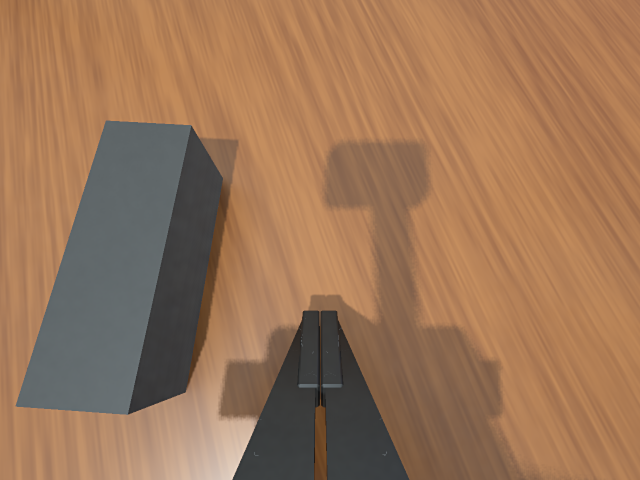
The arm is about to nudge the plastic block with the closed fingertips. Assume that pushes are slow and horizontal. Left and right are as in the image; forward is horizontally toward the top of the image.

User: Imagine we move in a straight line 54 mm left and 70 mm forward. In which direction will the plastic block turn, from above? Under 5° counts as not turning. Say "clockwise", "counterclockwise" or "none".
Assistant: counterclockwise
